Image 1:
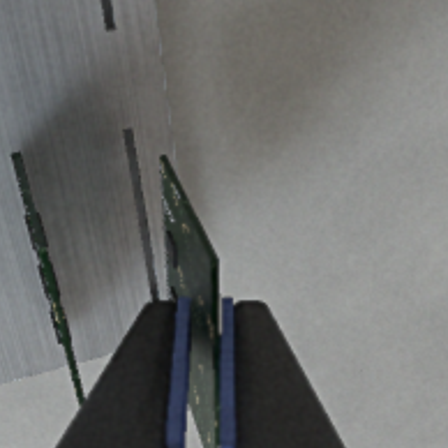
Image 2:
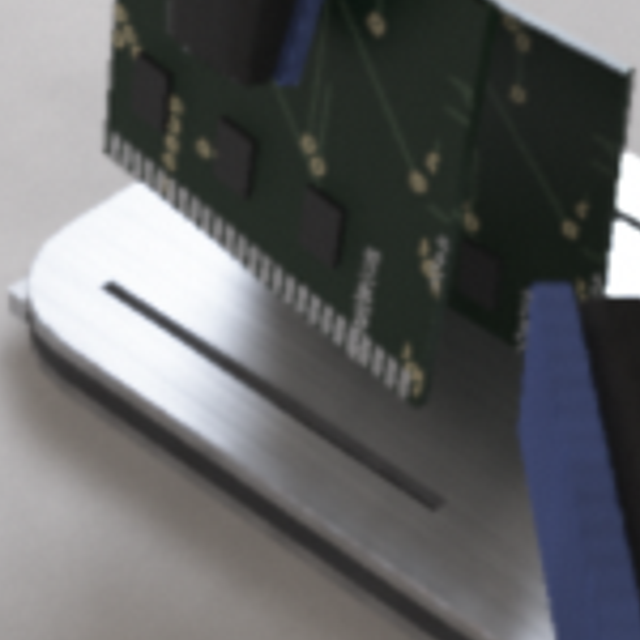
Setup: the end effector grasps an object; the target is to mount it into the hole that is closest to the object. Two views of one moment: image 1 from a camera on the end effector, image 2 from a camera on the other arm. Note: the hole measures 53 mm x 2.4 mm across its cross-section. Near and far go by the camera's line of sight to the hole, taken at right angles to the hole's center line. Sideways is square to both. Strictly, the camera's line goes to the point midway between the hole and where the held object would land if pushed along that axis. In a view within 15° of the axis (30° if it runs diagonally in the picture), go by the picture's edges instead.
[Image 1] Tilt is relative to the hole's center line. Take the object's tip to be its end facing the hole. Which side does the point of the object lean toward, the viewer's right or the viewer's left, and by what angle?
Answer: The viewer's right, 3°
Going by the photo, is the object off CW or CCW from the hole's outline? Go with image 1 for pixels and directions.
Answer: It's off 5° CW.
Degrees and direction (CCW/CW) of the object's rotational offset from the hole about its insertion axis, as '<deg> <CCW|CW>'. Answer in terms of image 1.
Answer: 5 CW
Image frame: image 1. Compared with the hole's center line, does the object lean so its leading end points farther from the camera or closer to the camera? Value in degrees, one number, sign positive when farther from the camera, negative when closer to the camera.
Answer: +4
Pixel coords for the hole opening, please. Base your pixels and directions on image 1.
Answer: [143, 226]
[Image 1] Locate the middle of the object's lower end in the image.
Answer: [168, 259]
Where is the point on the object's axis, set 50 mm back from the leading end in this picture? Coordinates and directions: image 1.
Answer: [217, 383]
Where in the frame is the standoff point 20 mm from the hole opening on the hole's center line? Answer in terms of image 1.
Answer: [163, 265]
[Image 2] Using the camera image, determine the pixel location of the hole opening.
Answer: [264, 389]
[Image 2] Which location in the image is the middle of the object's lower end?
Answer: [257, 273]
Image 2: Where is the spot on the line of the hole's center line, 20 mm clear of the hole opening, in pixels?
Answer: [266, 254]
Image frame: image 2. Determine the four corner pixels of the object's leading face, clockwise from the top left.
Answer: [106, 156], [117, 152], [423, 401], [411, 407]
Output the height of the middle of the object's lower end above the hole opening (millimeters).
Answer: 18.4 mm
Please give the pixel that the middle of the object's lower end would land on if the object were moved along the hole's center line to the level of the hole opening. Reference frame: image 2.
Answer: [256, 397]
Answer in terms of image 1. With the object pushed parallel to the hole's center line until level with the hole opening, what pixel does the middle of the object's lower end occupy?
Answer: [149, 223]
